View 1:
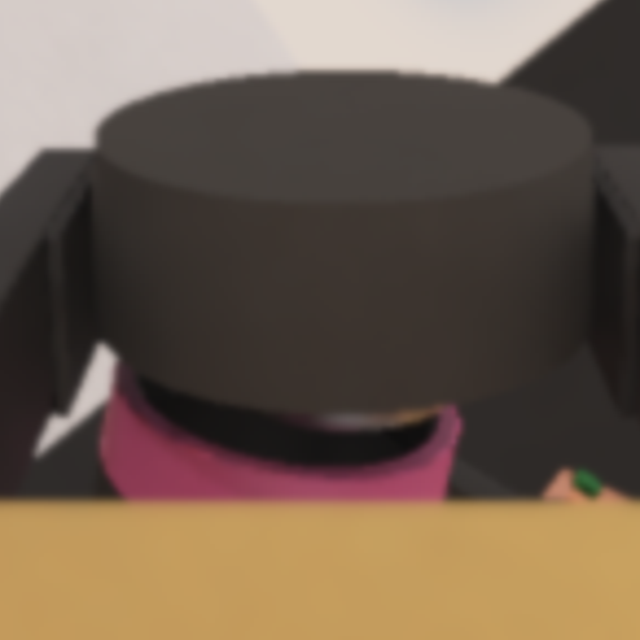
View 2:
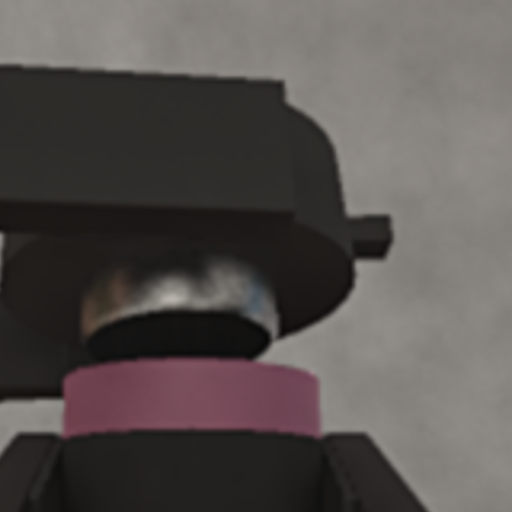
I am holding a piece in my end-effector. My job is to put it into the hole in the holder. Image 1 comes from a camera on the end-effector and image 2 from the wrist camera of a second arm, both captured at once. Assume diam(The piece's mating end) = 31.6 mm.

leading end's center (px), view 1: x=343, y=368
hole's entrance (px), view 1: x=287, y=387
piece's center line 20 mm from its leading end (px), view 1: x=342, y=208
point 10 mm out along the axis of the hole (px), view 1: x=301, y=310
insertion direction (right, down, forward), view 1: [-0.17, 0.97, 0.19]
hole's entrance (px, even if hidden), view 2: x=191, y=380
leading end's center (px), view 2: x=179, y=345
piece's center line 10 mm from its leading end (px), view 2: x=177, y=288
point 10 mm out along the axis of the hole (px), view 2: x=191, y=321
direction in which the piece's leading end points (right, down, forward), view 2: [0.04, 0.93, -0.36]
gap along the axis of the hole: 4.8 mm
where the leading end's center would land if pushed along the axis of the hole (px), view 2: x=179, y=374
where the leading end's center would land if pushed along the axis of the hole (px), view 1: x=336, y=405
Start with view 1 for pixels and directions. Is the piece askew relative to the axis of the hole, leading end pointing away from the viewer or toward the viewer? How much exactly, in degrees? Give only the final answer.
away, 2°
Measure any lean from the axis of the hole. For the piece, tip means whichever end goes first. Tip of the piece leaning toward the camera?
No
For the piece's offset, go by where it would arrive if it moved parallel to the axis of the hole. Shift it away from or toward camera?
Away
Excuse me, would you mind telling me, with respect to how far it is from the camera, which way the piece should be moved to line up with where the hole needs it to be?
Farther from the camera
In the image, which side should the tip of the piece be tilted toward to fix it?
Left
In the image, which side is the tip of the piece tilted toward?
Right
